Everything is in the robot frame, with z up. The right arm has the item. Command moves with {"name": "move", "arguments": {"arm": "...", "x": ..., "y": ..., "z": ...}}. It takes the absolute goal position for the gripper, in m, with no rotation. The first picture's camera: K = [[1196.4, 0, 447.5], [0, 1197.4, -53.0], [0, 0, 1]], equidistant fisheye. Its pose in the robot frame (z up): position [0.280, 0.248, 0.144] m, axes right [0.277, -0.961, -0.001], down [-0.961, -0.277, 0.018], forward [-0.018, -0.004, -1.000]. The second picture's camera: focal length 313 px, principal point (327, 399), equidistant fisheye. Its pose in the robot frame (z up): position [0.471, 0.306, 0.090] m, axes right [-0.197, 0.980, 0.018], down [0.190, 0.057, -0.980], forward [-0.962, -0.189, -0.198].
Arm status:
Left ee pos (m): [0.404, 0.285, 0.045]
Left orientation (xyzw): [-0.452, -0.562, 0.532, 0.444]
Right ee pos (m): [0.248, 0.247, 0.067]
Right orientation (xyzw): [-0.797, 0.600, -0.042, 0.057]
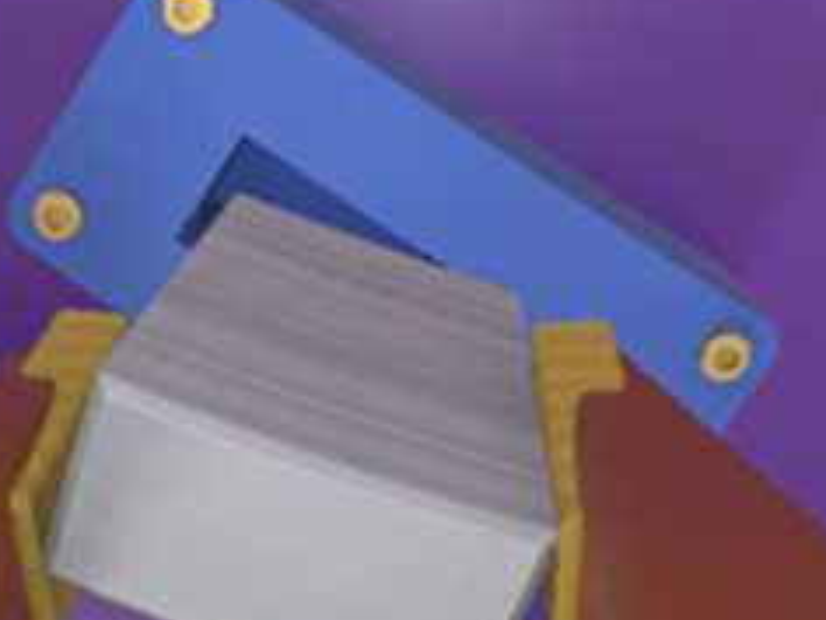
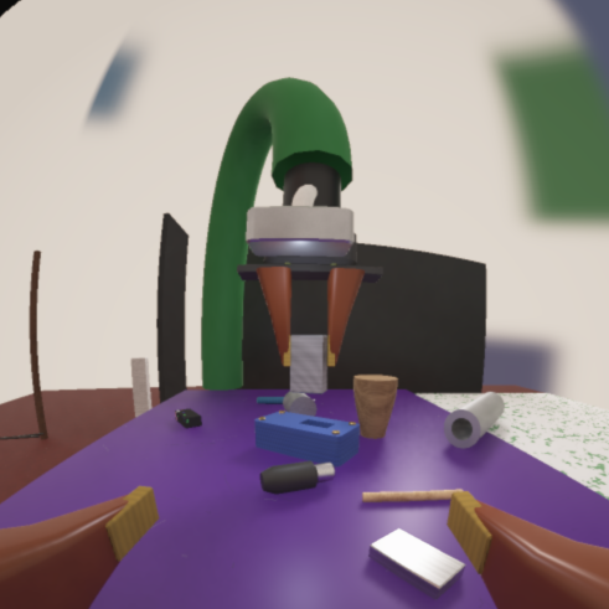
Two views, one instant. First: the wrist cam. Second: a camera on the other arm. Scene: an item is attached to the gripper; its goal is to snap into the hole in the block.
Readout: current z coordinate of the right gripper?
0.067
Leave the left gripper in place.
{"name": "move", "arguments": {"arm": "left", "x": 0.404, "y": 0.285, "z": 0.045}}
